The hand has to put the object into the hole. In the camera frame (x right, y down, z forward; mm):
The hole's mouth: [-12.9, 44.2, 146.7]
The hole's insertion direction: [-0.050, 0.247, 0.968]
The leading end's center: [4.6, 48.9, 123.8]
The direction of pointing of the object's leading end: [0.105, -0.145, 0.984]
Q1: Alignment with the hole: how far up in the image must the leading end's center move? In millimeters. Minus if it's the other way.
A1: +10.2

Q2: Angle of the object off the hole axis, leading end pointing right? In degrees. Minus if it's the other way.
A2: +9

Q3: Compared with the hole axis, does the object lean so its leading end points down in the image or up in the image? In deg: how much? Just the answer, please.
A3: up, 23°

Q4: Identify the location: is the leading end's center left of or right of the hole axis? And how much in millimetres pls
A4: right, 16.4 mm
